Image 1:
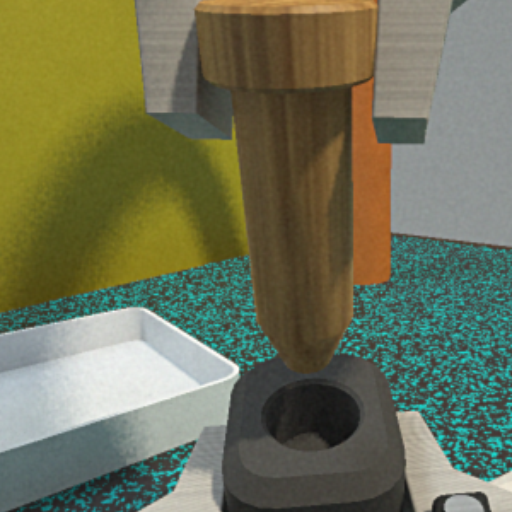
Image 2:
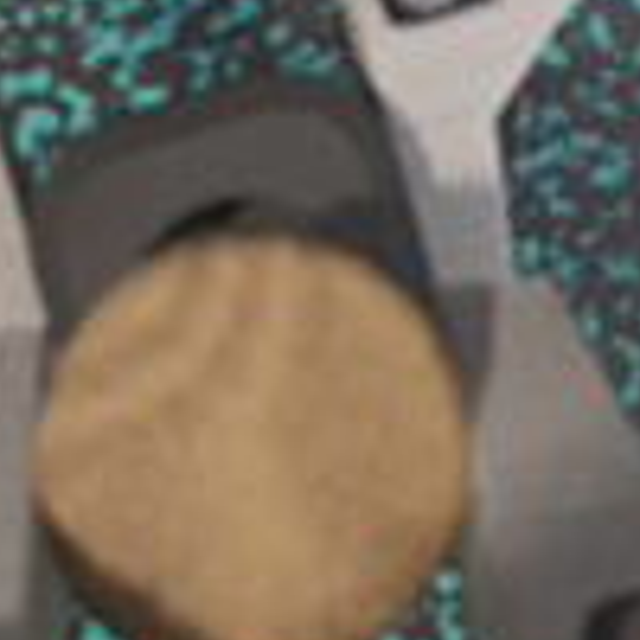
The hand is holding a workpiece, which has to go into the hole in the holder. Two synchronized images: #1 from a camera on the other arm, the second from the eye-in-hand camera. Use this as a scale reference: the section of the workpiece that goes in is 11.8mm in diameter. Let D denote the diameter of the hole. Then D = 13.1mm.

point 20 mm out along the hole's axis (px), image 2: (243, 356)
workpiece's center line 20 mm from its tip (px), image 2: (249, 374)
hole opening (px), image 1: (313, 412)
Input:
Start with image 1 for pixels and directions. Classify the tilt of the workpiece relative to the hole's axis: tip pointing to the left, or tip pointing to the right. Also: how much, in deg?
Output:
0°
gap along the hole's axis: 9.7 mm
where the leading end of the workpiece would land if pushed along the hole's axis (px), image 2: (243, 295)
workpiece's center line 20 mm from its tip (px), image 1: (299, 213)
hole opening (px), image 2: (240, 306)
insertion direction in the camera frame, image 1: [0.01, 0.86, 0.51]
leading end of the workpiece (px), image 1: (307, 358)
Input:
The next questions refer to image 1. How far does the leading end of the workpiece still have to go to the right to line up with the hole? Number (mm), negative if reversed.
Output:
0.3
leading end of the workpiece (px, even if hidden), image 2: (244, 317)
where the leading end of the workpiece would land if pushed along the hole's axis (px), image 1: (310, 415)
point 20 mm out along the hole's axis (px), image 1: (306, 287)
